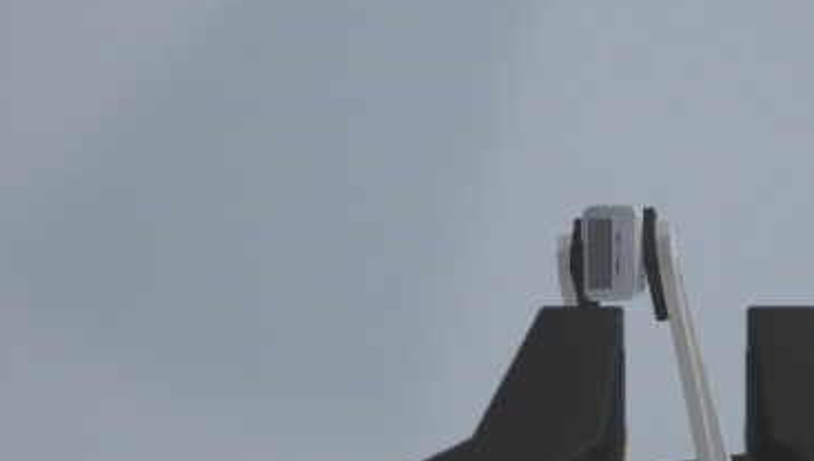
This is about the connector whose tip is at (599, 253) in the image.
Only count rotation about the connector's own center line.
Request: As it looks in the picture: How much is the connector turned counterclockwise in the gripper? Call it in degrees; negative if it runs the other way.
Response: -7

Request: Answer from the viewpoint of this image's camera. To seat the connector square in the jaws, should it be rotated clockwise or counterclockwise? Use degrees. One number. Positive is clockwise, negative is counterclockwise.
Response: -7

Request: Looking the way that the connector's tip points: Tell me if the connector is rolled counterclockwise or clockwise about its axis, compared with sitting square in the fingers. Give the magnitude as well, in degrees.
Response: 7° counterclockwise
